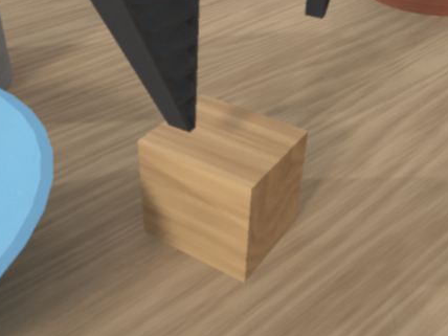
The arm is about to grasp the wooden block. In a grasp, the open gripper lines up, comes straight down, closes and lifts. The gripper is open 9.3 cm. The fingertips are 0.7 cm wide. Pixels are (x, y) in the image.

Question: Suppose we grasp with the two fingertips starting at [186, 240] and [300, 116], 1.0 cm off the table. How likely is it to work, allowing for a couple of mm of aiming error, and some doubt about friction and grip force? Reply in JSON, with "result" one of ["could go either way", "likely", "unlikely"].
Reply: {"result": "likely"}
